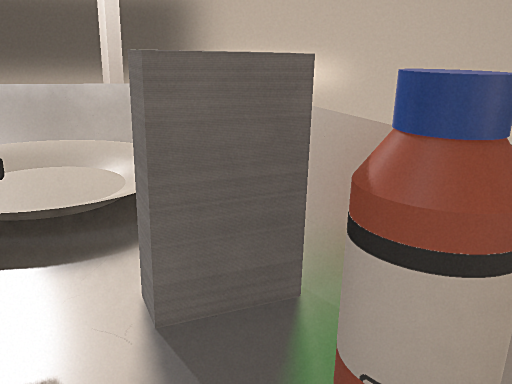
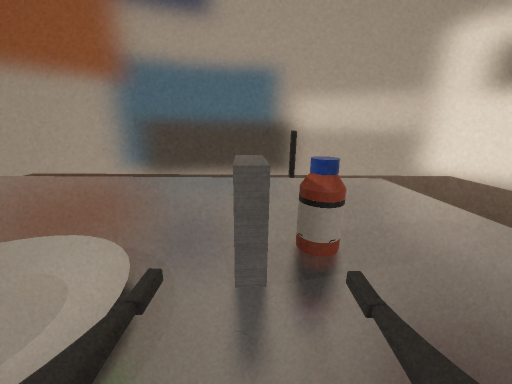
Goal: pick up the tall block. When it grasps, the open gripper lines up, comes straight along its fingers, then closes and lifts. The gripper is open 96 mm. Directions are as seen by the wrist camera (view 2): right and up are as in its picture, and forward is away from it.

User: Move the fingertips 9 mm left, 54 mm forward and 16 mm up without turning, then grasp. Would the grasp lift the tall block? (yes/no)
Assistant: yes

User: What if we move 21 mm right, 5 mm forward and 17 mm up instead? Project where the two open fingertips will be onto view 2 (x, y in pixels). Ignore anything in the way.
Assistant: (205, 239) and (381, 242)

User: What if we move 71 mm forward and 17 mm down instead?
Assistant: (198, 262) and (311, 264)

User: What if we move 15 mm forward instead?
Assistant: (174, 264) and (335, 267)

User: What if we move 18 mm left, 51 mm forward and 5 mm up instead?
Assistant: (168, 242) and (295, 244)
